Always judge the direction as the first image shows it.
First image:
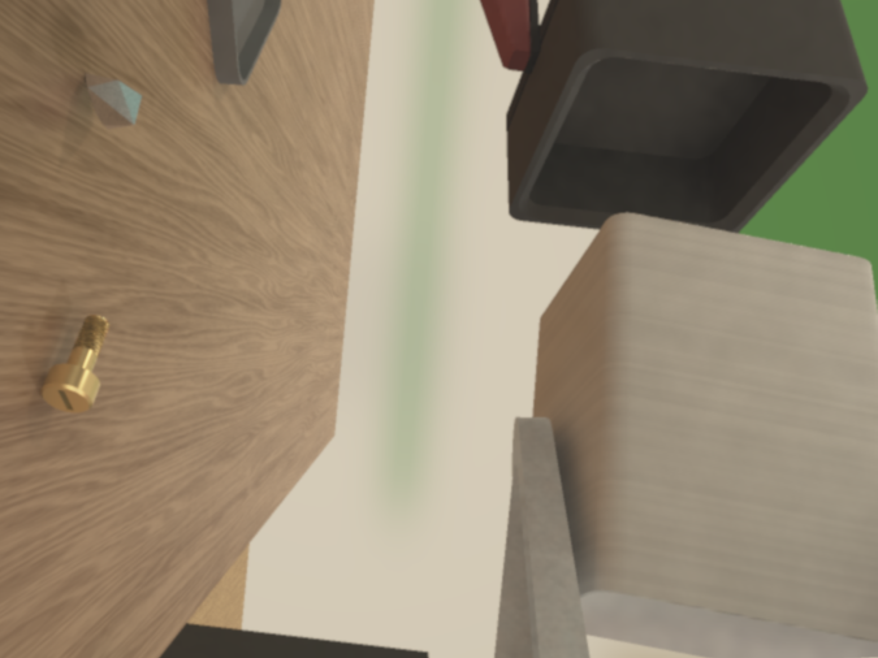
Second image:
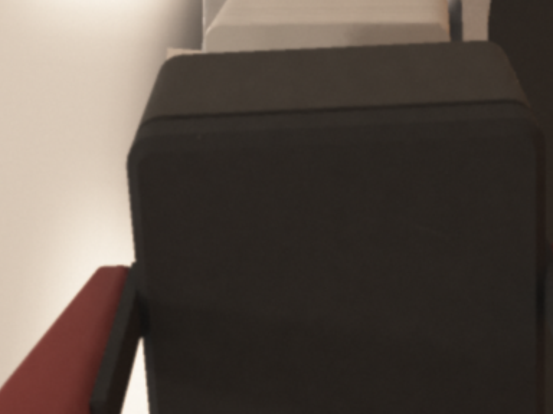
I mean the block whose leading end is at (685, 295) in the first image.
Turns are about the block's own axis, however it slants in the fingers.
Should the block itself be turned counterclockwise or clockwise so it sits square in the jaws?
counterclockwise
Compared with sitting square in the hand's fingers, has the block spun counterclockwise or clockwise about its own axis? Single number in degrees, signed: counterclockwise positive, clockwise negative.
-10
